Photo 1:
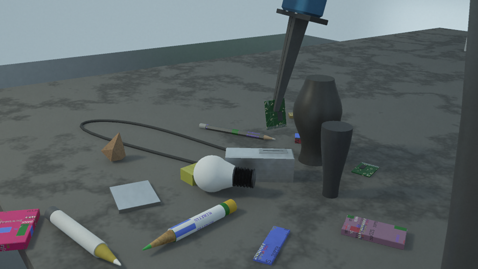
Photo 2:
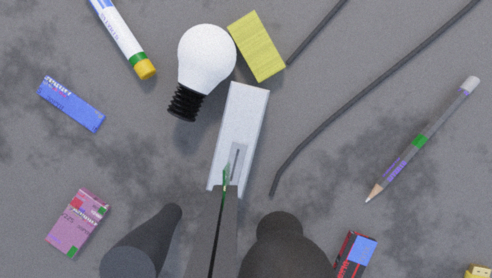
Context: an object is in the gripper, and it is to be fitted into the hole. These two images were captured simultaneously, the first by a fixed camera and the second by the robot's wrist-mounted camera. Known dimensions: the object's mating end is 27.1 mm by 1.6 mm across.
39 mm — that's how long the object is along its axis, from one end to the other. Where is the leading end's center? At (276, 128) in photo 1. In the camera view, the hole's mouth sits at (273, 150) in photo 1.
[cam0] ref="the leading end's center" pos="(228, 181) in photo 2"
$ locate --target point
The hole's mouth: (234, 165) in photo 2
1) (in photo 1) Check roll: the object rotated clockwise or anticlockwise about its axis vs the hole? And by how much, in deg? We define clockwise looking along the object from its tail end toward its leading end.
Anticlockwise, 13.3 deg
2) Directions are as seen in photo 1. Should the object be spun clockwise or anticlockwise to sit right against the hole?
clockwise
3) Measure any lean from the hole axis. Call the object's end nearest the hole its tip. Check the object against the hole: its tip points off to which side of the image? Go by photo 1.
Right
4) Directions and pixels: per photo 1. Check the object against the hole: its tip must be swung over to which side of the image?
Left
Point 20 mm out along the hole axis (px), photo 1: (273, 136)
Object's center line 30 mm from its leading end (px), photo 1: (274, 106)
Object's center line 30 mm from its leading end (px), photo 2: (225, 191)
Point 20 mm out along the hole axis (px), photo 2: (232, 172)
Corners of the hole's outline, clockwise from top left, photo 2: (237, 148), (239, 149), (231, 181), (229, 181)
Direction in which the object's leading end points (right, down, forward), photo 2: [0.00, -0.02, 1.00]
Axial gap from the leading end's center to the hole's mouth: 32.8 mm
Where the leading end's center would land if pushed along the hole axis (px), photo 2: (233, 169)
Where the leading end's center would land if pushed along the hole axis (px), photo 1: (275, 150)
